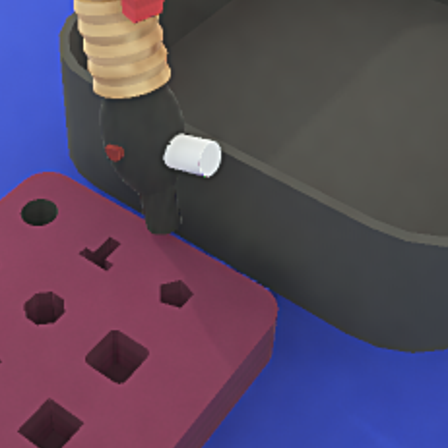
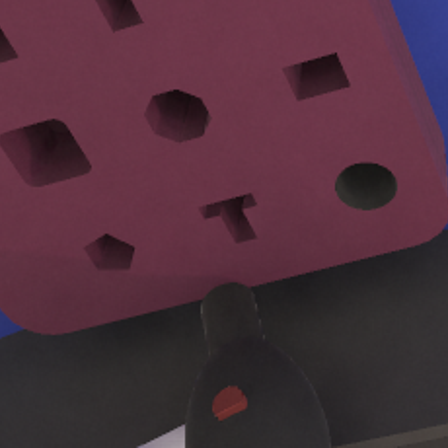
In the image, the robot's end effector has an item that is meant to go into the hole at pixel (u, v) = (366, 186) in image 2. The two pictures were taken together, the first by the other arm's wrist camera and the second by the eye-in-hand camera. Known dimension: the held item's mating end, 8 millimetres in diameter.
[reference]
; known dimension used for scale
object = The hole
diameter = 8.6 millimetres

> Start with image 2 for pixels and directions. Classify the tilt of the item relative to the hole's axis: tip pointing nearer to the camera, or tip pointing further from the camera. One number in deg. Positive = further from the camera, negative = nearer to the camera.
4

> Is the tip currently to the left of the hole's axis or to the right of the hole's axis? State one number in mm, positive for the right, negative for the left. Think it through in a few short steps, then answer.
Tip at (227,302), hole at (366,186)
Gap along the axis ≈ 1.5 mm
Pushed straight in, it lands at (228,294)
Its miss has a component of 125.7 px to the left
Scale that way ≈ 7.0 px/mm
Offset = 125.7 / 7.0 = 18.0 mm
So: -18.0

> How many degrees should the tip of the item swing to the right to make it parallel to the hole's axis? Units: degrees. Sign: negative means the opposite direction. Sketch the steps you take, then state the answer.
Tip at (227,302)
20 mm back along its center line: (251,414)
If it were straight, that would be at (207,422)
The difference has a component of 43.5 px to the right
At about 7.74 px/mm, that's 43.5 / 7.74 = 5.6 mm
Its rear end leans asin(5.6 / 20) = 16° that way, so its tip points to the left
So: 16

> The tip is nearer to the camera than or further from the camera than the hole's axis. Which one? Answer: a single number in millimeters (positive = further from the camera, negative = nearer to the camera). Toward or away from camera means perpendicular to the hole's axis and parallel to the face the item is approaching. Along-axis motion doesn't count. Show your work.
Image 2: tip at (227,302), hole at (366,186)
Image 1: tip at (164,224), hole at (39,212)
Let g be the gap along the axis, d the offset away from image 2's camera, and s the offset to the right in image 2
s ≈ -18.0 mm
In image 2 it looks 16.9 mm out along the axis: 0.67 g + 0.74 d + 0.07 s = 16.9
In image 1 it looks 27.4 mm across the axis (right is positive): 0.96 d - 0.29 s = 27.4
Solving: g = 1.6 mm, d = 23.1 mm
So: 23.1

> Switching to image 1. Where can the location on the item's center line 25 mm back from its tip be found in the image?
(143,129)

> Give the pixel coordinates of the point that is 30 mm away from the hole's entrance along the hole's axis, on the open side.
(26,114)

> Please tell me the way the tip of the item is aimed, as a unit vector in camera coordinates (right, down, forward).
[0.19, 0.87, 0.46]

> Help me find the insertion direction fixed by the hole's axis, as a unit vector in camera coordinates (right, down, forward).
[0.01, 0.76, 0.65]

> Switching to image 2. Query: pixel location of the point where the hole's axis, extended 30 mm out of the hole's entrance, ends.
(363,368)

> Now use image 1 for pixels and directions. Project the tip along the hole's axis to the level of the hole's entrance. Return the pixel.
(164,229)

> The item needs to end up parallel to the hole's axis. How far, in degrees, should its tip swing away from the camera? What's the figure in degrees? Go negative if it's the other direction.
14

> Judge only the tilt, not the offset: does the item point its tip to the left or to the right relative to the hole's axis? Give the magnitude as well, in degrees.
9° right
